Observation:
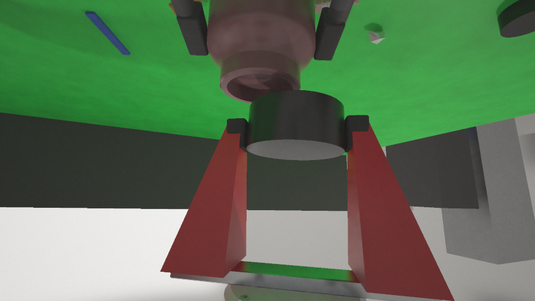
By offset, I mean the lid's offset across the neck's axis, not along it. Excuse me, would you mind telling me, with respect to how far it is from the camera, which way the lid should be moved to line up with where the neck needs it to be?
Farther from the camera
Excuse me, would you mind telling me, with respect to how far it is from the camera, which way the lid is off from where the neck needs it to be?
Too near the camera
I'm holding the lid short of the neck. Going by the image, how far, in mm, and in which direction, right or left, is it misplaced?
19.7 mm, right
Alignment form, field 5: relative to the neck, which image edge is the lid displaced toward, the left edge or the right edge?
Right edge
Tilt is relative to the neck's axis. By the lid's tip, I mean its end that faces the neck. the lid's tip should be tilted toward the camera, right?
yes
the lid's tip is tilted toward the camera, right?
no
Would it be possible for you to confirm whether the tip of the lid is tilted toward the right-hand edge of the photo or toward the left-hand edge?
It is tilted toward the right-hand edge.
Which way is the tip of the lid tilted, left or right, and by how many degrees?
Right, 2 degrees
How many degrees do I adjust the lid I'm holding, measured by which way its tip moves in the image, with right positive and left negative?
-2°
